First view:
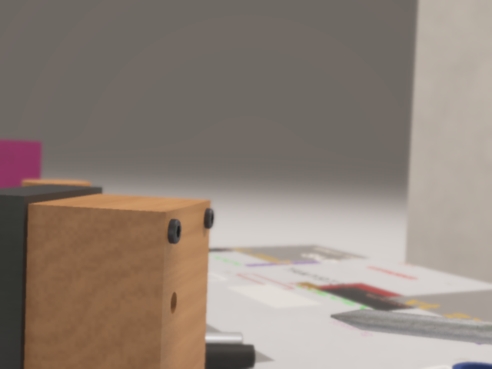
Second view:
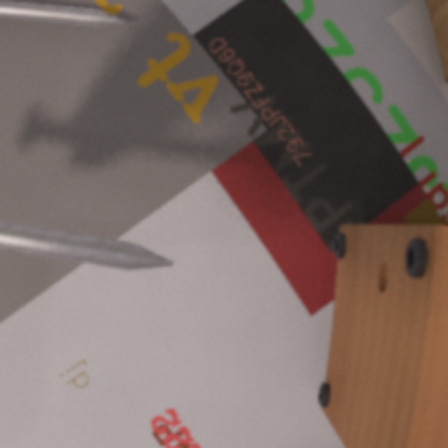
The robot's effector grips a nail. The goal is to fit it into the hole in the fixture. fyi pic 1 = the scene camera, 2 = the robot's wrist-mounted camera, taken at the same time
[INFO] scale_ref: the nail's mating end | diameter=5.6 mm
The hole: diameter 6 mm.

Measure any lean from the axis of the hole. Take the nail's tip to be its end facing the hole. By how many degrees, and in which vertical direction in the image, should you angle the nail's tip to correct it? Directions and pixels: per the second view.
6° up
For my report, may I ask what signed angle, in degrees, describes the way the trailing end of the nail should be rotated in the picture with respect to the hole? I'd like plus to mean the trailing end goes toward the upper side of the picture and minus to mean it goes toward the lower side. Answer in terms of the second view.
-6°
